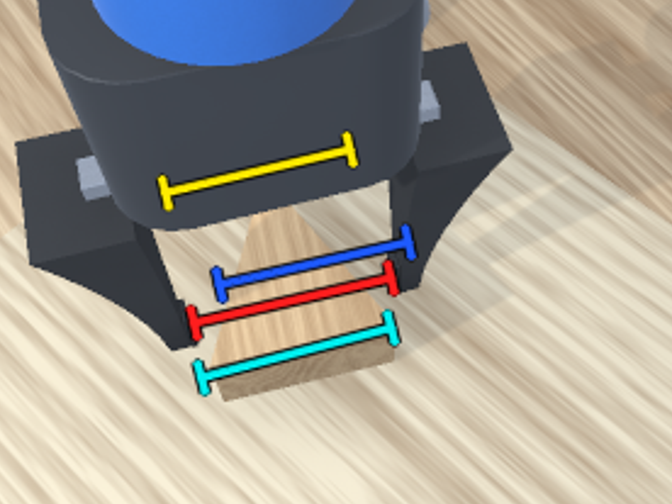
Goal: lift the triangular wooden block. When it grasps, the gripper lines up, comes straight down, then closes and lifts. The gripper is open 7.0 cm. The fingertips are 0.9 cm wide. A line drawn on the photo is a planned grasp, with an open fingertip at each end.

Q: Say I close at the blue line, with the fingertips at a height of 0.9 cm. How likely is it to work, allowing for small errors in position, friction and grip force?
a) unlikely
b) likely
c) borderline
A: b
